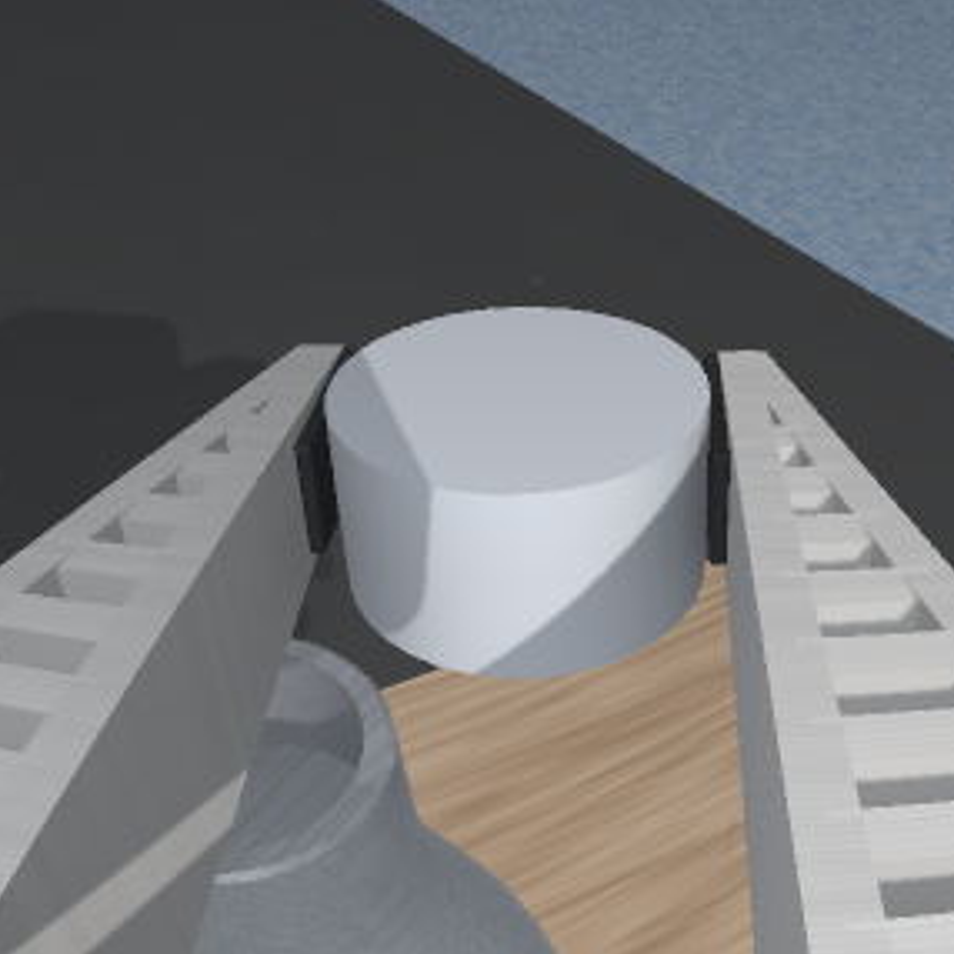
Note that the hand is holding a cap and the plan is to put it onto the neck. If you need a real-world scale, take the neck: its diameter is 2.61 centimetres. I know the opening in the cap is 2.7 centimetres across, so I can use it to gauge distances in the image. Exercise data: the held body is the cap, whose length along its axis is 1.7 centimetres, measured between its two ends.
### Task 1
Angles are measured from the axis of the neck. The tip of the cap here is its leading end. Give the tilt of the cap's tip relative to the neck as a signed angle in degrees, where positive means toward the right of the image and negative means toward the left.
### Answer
-3°
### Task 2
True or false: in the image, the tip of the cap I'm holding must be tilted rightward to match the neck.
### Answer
True
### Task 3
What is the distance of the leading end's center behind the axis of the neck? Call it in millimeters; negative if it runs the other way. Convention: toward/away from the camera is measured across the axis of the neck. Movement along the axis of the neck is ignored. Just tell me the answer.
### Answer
12
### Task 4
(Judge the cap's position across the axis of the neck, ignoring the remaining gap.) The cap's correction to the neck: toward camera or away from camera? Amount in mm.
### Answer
Toward camera, 12 mm.
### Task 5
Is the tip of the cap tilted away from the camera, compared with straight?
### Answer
No
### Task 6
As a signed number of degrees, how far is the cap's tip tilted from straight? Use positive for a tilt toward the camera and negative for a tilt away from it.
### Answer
+4°
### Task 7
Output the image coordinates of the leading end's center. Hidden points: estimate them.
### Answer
(526, 563)
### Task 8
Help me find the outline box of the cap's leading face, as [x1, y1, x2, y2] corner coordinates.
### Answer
[351, 469, 702, 681]
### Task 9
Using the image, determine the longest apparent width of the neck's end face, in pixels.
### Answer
317 px
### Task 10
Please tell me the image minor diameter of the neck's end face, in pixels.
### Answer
234 px
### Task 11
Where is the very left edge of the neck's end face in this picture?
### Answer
(73, 763)
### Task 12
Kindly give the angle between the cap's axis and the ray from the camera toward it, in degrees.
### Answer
53°
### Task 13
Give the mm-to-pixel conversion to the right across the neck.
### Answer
12.7
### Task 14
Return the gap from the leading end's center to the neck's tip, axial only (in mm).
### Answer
3 mm
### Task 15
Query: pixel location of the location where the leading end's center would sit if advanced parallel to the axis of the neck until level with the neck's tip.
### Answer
(529, 588)
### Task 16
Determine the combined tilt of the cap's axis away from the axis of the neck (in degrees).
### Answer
5°
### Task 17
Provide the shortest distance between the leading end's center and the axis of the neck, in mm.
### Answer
29 mm
